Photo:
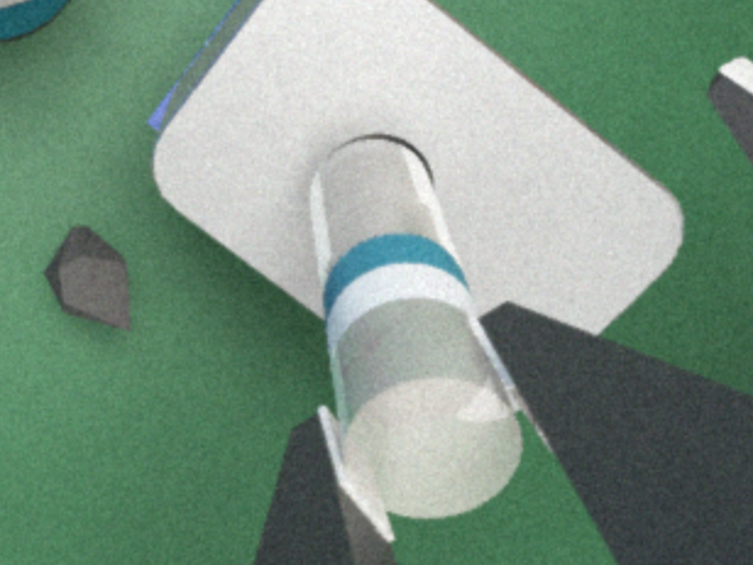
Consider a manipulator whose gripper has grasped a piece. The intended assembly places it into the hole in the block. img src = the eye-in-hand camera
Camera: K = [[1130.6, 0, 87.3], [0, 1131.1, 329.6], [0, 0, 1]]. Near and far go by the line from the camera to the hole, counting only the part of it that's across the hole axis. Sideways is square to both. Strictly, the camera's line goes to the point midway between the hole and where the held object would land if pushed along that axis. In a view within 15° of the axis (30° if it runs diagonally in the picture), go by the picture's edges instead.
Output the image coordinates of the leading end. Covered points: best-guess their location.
[368, 192]

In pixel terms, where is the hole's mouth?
[374, 191]

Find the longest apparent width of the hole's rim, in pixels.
121 px

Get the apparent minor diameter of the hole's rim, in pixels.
112 px

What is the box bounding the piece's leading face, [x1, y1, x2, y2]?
[315, 143, 422, 239]

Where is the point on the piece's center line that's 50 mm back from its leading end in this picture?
[400, 323]

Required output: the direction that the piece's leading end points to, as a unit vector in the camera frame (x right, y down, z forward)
[0.12, -0.50, 0.86]

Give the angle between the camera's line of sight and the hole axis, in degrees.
15 degrees

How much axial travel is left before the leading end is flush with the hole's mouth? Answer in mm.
7.9 mm

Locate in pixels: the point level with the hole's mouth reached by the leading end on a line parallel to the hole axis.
[364, 182]

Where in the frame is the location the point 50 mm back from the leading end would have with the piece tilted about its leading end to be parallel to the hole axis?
[402, 274]

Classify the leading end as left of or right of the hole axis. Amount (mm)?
Left, 1.0 mm

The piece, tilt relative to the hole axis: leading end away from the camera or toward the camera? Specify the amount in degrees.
Toward, 9 degrees

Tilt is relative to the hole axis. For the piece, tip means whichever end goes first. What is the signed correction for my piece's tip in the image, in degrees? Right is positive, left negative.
-4°

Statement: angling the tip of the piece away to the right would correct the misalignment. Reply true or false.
false

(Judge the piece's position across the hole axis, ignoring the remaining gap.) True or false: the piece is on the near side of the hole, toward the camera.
True

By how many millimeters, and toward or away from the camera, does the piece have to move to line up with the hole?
2.5 mm away from the camera.
